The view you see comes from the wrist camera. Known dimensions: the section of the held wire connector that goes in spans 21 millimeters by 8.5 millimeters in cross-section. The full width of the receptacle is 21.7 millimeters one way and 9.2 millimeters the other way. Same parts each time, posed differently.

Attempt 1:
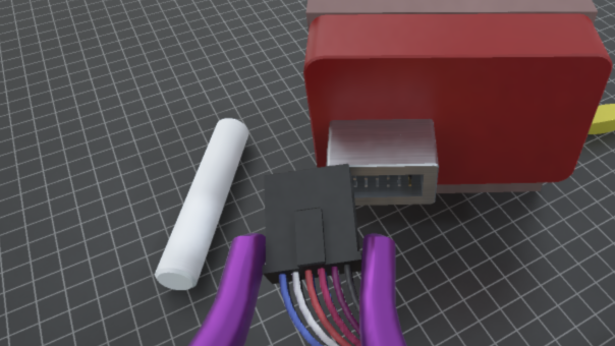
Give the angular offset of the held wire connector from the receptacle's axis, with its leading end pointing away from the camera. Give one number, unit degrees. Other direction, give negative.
-14

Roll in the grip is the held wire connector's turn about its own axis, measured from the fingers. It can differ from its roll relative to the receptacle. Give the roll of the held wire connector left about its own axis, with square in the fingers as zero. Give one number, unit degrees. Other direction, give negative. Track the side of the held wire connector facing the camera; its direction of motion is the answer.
+3

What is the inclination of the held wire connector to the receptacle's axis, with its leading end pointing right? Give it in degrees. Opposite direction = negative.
-7

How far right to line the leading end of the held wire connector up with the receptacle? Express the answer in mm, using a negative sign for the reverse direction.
+19.2

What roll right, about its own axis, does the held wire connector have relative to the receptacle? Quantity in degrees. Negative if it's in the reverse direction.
-5
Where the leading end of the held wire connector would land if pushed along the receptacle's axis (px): x=310, y=170

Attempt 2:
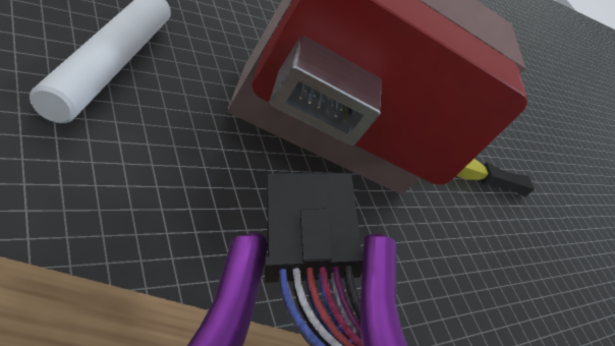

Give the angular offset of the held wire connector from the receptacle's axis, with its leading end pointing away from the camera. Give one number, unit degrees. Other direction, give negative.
-9

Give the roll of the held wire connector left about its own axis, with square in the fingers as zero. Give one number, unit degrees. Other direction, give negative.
-12

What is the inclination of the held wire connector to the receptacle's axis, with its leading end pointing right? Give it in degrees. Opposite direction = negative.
-12

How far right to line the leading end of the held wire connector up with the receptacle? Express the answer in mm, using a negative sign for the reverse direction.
+0.9

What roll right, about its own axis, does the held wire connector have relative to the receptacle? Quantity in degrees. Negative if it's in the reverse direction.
-22
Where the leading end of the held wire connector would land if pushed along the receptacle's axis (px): x=321, y=114

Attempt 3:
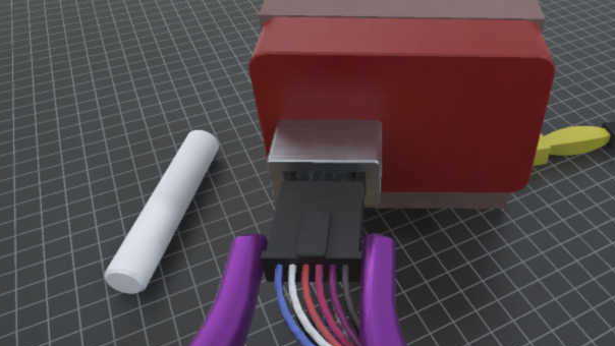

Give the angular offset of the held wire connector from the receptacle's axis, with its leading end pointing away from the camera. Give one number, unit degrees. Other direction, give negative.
0

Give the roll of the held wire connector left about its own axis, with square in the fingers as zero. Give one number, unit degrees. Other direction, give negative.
0

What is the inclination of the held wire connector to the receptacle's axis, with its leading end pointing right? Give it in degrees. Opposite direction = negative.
0

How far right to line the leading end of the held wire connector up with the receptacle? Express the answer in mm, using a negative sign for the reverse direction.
0.0

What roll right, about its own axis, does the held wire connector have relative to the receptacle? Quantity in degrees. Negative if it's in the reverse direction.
0
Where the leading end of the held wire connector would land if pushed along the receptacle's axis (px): x=325, y=184

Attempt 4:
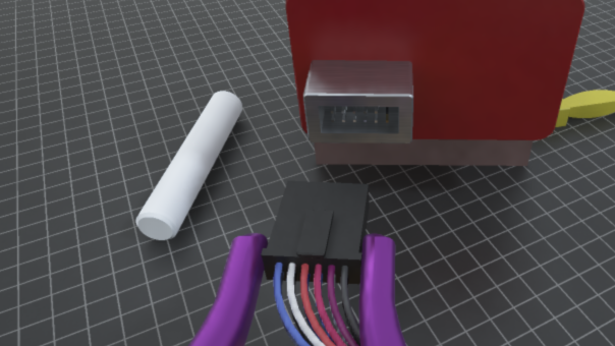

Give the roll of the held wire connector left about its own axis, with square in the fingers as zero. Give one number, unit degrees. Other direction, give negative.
0

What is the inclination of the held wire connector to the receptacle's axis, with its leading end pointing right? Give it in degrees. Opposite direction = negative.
+3

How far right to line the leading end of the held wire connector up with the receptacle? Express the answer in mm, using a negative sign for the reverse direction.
+5.8

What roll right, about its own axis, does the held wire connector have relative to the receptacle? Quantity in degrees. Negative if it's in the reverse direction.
0
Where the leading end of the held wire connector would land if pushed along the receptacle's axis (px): x=334, y=153

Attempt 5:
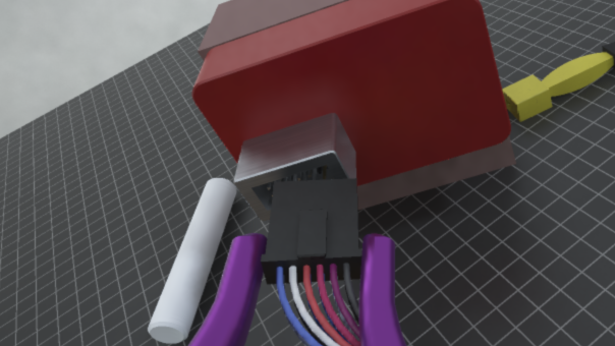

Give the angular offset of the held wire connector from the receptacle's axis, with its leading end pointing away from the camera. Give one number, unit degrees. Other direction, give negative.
-4

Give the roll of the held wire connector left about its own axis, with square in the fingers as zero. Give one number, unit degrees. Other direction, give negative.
0

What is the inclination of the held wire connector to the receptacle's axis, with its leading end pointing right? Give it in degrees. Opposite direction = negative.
-1

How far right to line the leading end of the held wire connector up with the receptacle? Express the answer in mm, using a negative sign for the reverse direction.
-5.6

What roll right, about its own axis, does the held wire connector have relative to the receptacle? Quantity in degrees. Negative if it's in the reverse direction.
+19
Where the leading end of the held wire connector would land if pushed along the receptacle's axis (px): x=317, y=181

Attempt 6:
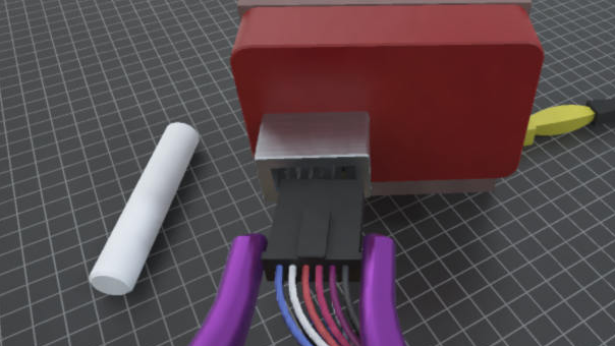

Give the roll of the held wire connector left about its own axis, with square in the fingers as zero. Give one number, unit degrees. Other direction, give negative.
0

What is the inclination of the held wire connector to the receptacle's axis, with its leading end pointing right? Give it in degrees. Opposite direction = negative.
+3

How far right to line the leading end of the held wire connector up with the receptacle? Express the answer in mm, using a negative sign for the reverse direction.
-2.6

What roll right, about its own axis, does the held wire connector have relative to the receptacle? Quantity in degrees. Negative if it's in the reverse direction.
0
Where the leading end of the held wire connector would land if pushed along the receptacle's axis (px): x=324, y=184

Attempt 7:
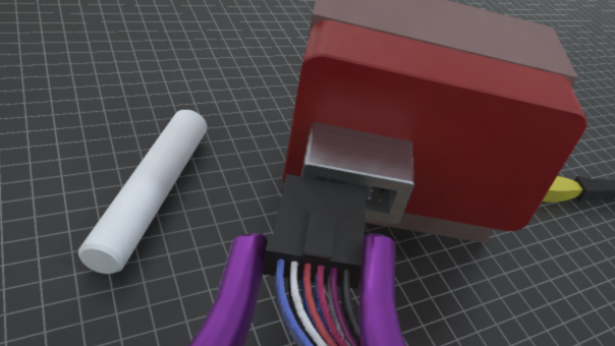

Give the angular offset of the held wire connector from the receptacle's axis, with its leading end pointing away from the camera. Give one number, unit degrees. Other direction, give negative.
-1

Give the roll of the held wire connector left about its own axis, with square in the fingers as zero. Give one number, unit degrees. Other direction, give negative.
-15

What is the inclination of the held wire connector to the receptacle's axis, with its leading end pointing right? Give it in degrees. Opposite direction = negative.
0

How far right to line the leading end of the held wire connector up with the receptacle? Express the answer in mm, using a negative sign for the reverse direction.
+7.9

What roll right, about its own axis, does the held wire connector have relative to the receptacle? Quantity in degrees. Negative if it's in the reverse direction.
+1
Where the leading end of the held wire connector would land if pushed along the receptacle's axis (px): x=324, y=191

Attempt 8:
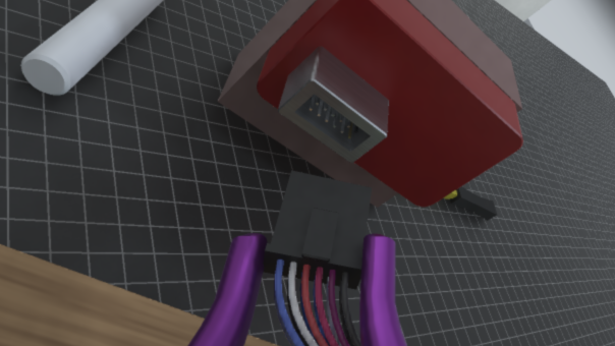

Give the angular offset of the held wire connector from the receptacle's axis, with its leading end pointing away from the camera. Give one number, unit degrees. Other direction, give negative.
-3

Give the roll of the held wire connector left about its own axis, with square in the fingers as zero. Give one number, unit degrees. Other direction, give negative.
-14

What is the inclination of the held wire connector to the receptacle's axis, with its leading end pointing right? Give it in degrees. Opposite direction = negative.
+2

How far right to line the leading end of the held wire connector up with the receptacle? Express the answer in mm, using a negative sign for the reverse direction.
-2.0

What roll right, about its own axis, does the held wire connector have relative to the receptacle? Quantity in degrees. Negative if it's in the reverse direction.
-30
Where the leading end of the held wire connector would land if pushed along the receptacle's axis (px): x=339, y=128
